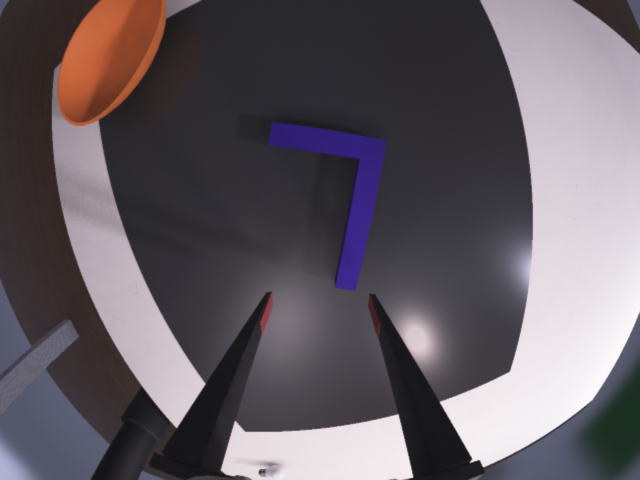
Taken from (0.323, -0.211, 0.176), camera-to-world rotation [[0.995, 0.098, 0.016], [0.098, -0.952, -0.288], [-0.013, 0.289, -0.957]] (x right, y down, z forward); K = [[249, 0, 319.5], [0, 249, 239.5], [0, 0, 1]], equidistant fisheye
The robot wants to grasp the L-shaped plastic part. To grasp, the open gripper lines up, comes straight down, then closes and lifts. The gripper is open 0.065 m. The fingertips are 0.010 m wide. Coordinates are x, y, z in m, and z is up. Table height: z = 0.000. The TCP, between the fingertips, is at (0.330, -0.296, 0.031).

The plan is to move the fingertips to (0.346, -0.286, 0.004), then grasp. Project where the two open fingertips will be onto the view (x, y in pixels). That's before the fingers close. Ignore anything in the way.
(301, 269) and (385, 271)

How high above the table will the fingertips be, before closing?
0.004 m

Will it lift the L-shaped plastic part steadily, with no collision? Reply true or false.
true

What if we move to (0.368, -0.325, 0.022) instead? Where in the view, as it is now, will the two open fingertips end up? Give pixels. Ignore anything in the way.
(324, 328) and (406, 326)
